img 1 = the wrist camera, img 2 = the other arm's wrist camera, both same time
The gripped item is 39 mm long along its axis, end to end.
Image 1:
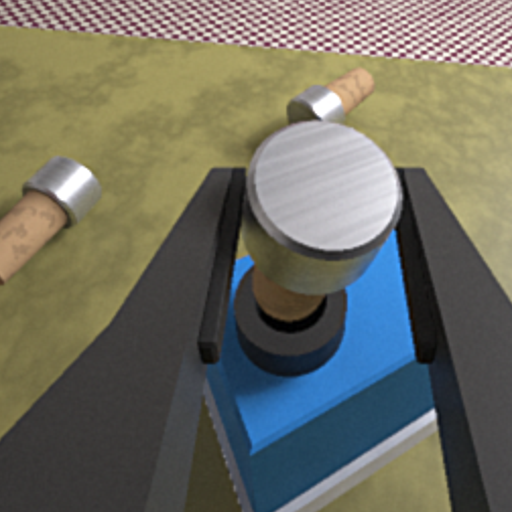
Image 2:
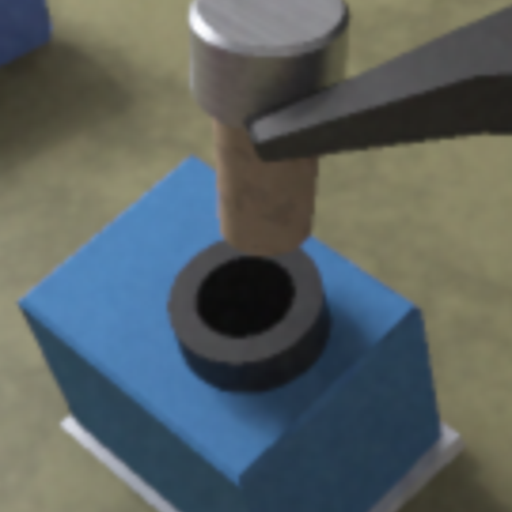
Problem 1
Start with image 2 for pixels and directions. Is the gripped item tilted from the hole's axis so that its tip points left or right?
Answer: left
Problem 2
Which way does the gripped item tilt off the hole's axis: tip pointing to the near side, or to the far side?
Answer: near side
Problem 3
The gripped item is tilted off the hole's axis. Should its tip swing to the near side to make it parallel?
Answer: no
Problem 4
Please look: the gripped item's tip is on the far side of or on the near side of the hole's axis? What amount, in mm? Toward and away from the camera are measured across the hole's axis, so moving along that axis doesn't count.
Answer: 0 mm
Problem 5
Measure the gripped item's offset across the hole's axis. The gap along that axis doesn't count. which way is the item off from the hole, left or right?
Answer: right
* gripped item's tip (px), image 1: [288, 282]
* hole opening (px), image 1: [291, 298]
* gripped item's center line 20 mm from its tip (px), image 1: [305, 238]
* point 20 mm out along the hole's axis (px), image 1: [291, 240]
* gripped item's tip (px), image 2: [266, 225]
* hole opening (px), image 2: [245, 296]
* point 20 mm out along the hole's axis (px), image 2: [221, 218]
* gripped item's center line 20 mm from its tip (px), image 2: [267, 119]
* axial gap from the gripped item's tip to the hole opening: 15 mm
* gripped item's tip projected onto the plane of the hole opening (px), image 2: [282, 284]
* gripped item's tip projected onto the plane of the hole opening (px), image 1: [288, 324]
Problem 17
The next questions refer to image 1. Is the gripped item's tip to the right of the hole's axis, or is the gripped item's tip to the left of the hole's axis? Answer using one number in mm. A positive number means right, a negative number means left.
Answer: 0
